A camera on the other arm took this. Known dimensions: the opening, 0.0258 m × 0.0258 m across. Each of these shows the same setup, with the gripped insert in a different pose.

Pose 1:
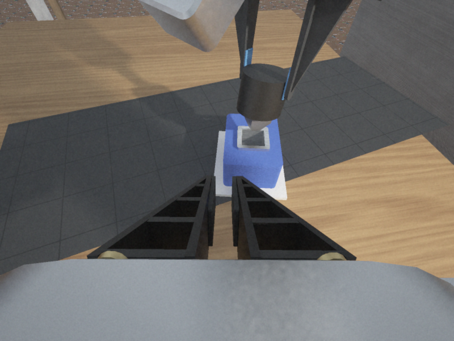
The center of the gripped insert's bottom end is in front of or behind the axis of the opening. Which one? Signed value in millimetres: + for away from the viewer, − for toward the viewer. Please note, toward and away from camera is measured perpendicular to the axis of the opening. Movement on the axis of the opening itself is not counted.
-0.8
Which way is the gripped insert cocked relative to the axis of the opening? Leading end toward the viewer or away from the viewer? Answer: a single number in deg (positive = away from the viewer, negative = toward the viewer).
-7
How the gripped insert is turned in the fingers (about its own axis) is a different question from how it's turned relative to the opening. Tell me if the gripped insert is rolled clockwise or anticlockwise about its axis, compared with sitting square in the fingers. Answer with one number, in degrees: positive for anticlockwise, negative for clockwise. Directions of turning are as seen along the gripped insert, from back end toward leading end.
-31

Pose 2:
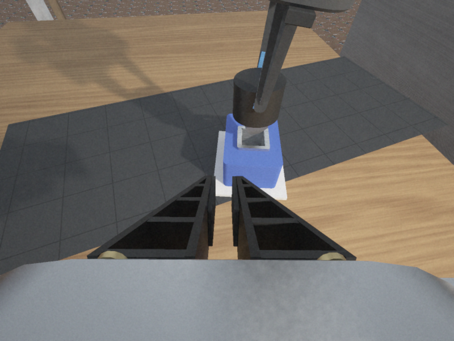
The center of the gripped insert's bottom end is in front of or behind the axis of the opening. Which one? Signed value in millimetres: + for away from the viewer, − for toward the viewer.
-2.6
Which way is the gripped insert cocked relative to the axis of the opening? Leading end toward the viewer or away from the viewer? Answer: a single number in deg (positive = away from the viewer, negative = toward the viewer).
0
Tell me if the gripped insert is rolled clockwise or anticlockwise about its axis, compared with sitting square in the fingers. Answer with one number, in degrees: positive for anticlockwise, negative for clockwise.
15

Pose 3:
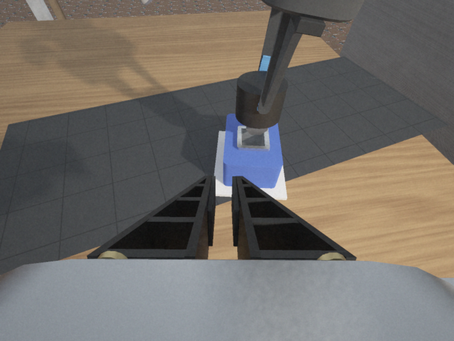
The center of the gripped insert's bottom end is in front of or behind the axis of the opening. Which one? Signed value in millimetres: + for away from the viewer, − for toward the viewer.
2.4
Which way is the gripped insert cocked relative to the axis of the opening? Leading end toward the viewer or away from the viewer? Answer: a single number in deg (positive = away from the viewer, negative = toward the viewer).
0
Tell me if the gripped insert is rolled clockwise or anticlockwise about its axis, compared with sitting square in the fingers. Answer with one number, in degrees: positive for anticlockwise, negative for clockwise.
0

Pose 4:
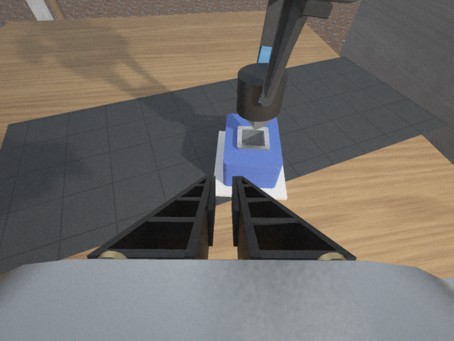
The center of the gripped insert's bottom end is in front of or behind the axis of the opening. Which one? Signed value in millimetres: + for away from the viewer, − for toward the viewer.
5.1
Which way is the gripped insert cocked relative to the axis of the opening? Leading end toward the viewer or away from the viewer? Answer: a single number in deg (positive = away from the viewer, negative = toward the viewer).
-2
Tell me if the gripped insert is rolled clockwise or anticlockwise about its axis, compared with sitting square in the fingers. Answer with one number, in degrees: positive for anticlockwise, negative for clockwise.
27

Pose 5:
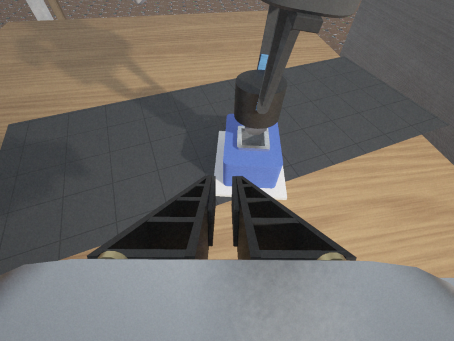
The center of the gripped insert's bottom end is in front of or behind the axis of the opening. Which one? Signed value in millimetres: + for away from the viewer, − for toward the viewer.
0.0
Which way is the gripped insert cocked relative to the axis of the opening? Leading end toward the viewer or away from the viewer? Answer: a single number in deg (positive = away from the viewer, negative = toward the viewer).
0
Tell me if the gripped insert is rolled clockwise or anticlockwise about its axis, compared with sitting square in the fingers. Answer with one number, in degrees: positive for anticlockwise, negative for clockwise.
0

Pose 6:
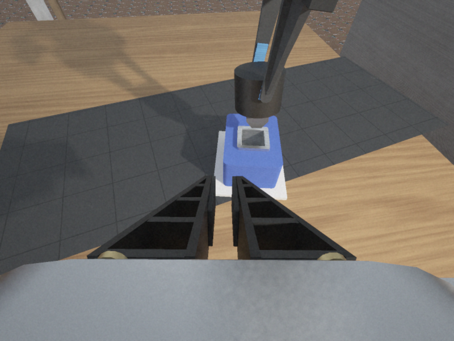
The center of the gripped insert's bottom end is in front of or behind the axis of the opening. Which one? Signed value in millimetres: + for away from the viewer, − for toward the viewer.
3.9
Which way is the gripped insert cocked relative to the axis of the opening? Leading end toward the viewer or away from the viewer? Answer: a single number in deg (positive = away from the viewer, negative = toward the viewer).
-5
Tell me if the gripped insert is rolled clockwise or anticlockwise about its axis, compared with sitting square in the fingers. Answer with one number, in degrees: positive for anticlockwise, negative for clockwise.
-9

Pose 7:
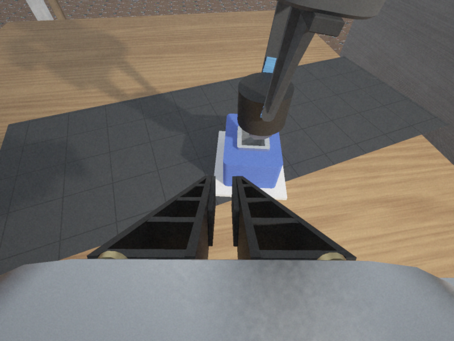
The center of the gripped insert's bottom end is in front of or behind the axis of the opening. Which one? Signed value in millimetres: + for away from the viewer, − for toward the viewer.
-11.0
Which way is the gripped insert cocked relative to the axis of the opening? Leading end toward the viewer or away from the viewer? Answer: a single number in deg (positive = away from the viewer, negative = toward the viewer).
4
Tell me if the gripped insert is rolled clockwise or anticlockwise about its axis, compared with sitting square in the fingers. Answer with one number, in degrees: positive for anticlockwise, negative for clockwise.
0

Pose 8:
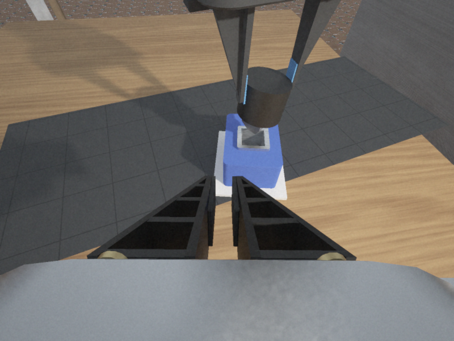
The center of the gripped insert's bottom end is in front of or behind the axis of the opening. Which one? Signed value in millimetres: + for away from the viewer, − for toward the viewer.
0.2
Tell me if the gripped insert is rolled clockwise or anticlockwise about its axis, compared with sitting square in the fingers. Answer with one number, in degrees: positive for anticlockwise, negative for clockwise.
29
